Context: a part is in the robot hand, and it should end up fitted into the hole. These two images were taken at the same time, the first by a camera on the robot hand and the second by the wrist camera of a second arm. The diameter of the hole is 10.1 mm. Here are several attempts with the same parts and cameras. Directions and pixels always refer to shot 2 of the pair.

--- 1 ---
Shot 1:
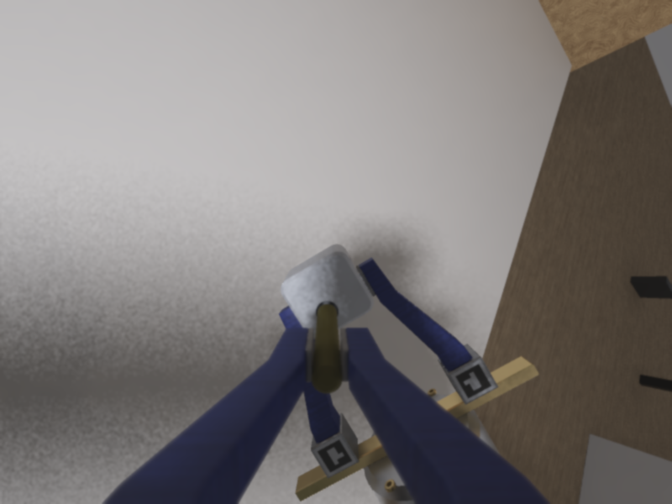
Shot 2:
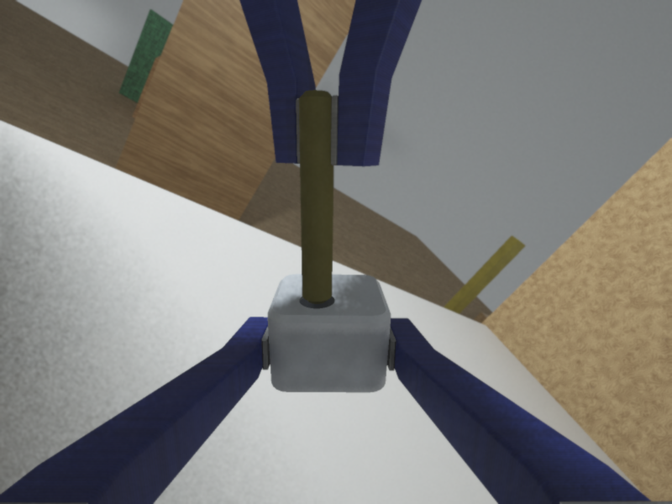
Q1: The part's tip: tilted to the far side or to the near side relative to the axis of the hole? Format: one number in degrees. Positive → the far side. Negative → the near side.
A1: 0
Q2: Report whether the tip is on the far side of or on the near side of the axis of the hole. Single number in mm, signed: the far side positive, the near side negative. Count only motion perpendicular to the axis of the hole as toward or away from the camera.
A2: 0
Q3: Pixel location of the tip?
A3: (317, 299)
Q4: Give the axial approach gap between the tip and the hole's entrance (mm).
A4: 0 mm

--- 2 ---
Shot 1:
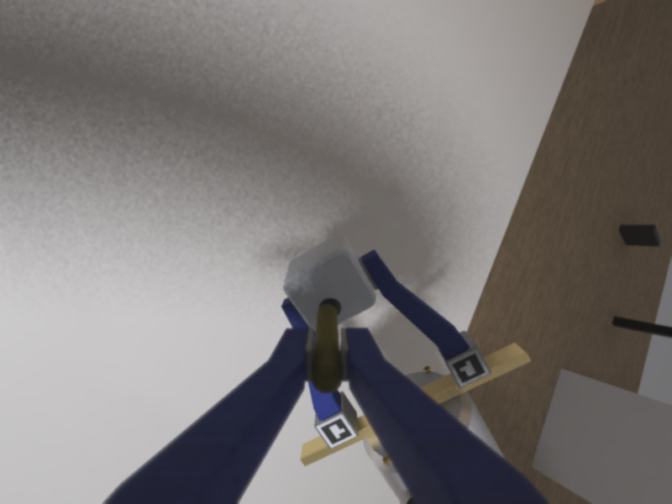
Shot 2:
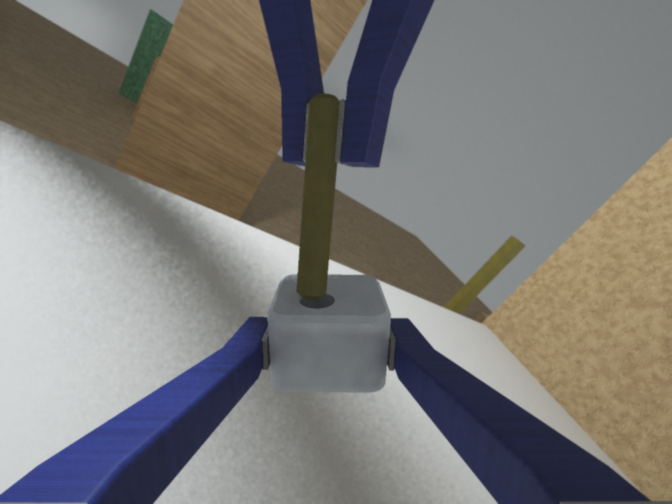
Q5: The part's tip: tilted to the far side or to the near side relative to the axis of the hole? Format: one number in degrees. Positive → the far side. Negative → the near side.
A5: -9
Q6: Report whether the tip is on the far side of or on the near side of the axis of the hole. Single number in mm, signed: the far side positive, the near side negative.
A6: 0
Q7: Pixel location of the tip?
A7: (310, 297)
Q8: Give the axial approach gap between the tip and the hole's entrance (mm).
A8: 1 mm

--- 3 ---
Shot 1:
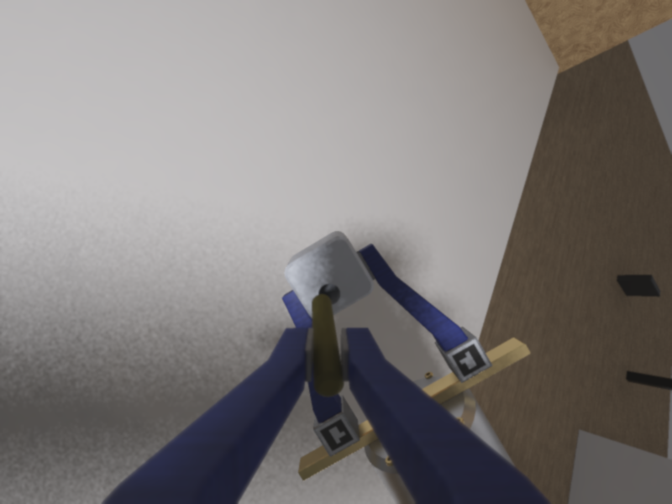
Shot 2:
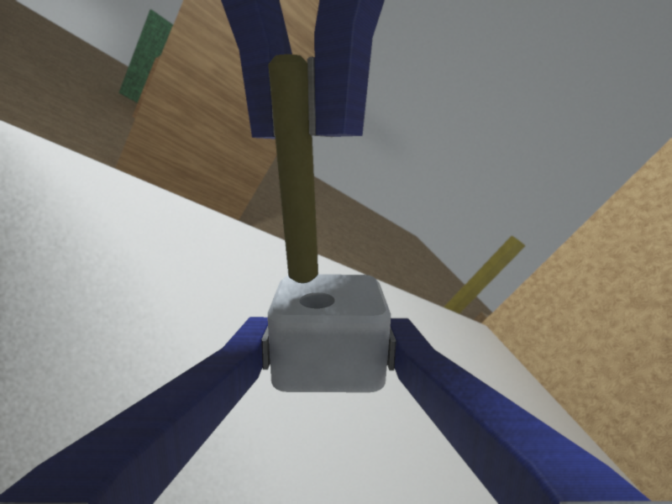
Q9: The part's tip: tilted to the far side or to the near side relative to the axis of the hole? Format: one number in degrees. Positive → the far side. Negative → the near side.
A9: 7
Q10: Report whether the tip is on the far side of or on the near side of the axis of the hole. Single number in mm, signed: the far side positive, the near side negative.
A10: 1
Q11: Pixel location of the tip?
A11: (303, 278)
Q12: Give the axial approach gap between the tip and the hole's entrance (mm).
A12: 6 mm

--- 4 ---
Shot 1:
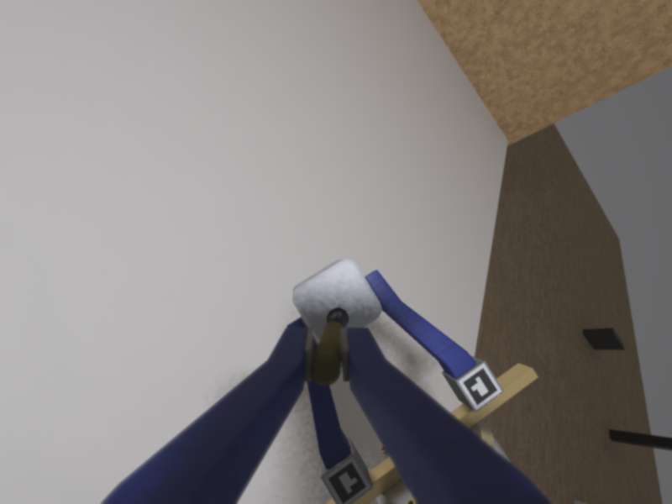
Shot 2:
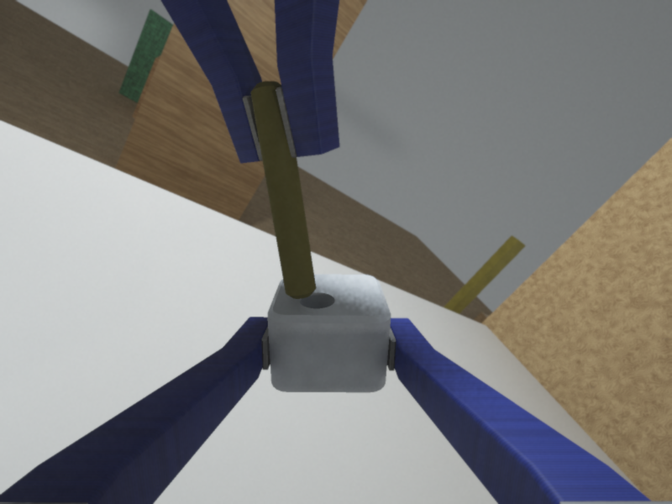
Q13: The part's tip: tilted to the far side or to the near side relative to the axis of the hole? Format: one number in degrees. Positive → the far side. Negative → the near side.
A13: -6
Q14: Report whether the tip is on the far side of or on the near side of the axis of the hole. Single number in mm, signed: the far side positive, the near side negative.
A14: -2
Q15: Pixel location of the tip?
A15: (301, 295)
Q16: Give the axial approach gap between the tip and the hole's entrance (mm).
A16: 3 mm

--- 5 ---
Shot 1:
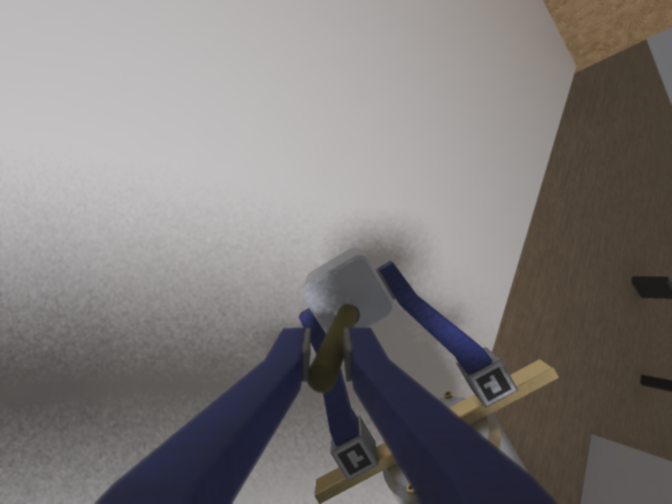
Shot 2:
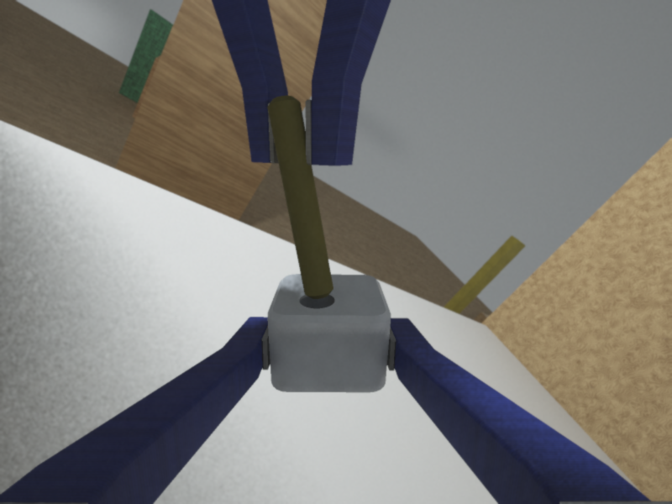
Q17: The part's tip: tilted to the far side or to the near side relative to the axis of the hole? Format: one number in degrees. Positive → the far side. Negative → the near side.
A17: -6
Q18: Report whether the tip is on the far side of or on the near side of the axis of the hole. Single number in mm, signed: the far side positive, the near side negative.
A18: 2
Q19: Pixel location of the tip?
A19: (319, 295)
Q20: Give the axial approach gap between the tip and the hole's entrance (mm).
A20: 1 mm
